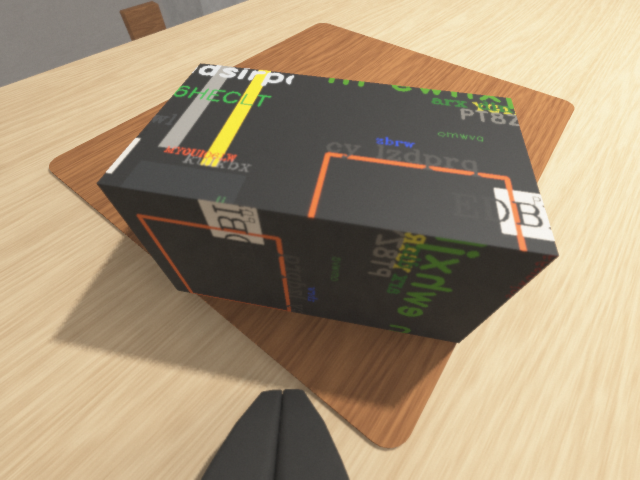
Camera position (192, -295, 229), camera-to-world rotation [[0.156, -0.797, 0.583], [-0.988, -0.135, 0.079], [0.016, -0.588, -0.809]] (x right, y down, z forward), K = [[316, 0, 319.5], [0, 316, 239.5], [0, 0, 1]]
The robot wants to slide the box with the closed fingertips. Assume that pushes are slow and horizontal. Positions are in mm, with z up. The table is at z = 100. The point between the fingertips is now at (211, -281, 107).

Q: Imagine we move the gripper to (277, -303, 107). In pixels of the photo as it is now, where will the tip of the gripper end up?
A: (360, 250)

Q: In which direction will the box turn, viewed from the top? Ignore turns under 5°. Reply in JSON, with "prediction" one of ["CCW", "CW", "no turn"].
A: {"prediction": "CCW"}
